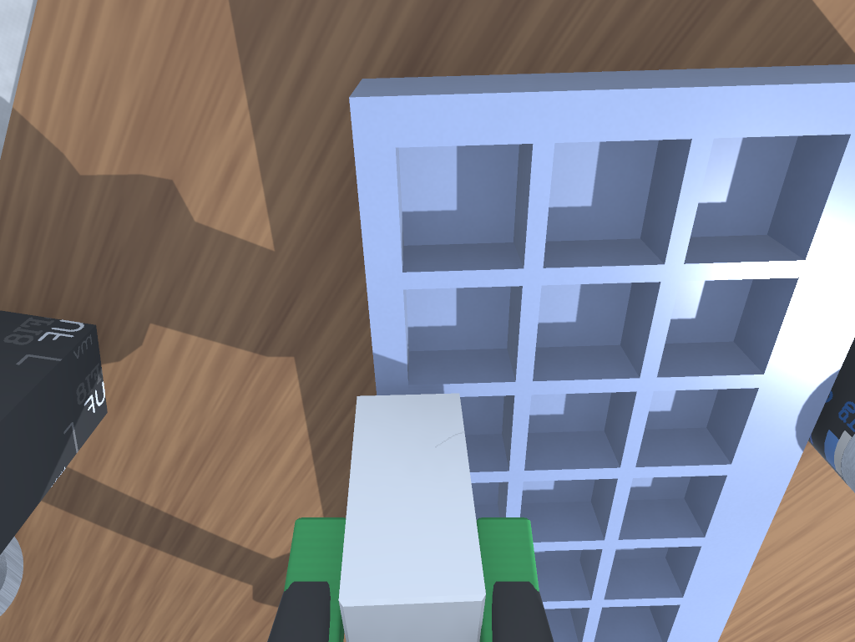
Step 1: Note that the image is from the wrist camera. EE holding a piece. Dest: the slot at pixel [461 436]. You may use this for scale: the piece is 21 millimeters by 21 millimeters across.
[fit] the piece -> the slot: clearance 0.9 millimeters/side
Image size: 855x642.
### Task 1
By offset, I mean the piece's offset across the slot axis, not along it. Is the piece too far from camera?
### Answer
No

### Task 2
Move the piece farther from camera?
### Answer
Yes

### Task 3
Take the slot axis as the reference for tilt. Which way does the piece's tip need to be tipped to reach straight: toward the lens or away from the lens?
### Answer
Away from the lens, by 5.1°.

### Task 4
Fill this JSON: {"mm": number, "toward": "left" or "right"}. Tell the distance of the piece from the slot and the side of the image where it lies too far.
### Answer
{"mm": 11.5, "toward": "left"}

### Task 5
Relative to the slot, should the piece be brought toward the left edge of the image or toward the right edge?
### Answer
It should be brought toward the right edge.
